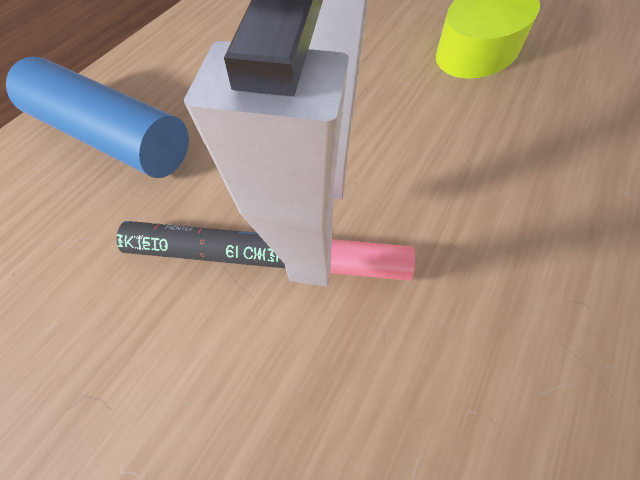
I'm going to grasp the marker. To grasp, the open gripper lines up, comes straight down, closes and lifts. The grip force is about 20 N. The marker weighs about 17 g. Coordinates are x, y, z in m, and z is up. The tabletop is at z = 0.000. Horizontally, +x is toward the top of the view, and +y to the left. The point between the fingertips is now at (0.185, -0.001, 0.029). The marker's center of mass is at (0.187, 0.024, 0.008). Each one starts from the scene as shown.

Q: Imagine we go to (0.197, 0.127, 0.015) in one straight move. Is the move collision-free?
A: Yes

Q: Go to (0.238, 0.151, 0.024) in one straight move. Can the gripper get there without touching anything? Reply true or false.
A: false

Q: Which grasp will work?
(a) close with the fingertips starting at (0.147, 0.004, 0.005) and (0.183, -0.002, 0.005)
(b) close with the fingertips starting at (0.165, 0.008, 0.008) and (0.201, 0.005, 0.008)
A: (b)

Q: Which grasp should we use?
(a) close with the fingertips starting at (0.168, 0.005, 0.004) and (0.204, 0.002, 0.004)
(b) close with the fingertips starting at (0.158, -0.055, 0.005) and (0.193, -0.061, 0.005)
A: (a)

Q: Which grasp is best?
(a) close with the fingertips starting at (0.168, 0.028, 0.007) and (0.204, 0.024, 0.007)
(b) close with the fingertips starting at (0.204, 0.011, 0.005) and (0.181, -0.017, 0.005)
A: (a)

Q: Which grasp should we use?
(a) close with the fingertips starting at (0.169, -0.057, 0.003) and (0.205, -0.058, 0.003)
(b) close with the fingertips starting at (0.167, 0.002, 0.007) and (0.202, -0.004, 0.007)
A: (b)

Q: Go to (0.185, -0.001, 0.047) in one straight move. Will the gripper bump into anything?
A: No
